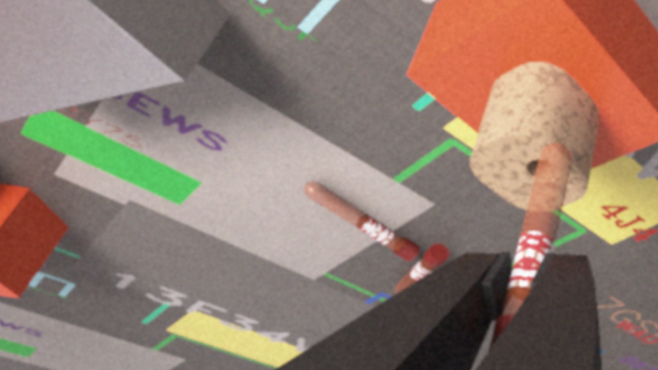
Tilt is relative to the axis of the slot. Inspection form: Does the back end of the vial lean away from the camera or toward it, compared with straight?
The back end leans 4° away from the camera.

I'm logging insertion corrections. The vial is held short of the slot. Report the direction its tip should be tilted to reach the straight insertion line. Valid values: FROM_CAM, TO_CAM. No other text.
FROM_CAM

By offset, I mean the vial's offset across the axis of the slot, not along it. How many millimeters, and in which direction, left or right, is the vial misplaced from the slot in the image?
3.0 mm, right

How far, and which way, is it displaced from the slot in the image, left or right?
3.0 mm right

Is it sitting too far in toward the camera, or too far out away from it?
Too far in toward the camera

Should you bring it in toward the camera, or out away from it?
Out away from it

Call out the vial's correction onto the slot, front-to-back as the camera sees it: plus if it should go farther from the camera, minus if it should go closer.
+14.8 mm
